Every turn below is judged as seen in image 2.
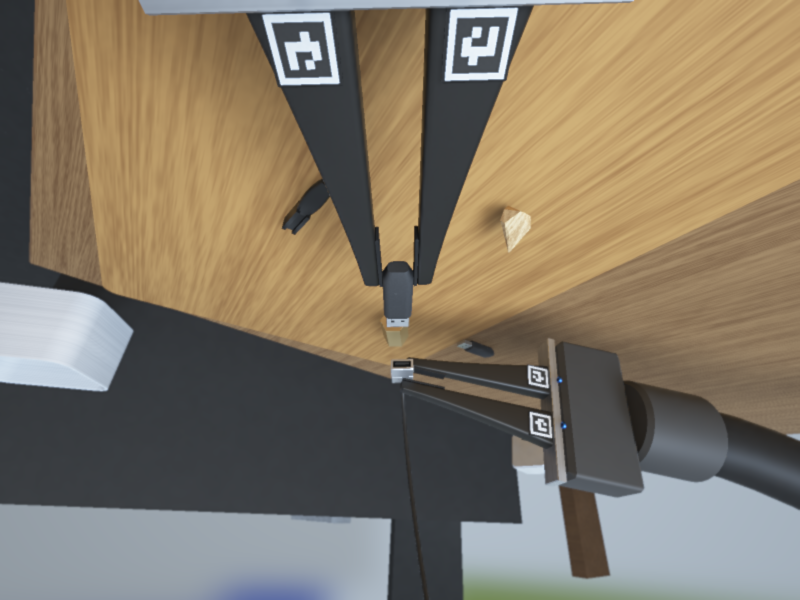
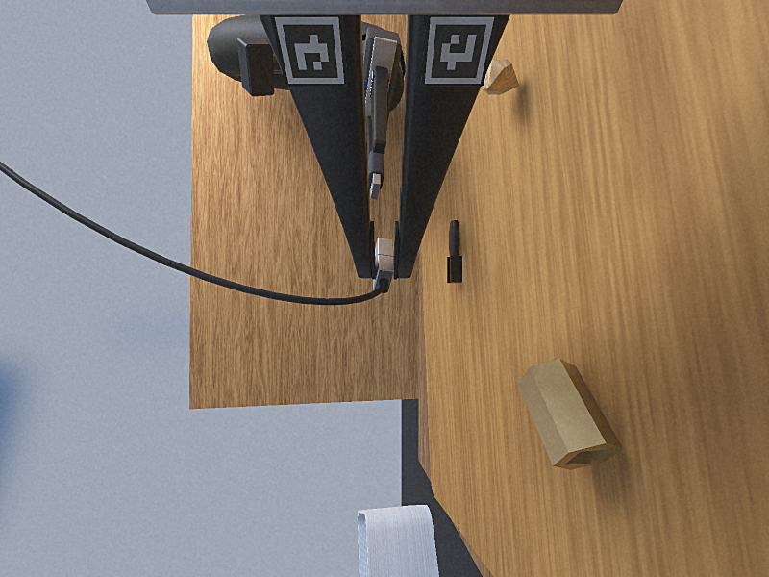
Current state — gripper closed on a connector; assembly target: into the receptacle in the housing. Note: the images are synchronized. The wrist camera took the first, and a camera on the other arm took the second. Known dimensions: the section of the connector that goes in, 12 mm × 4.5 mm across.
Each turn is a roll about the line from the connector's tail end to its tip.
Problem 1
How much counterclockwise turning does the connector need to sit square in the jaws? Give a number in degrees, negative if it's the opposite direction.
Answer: 0
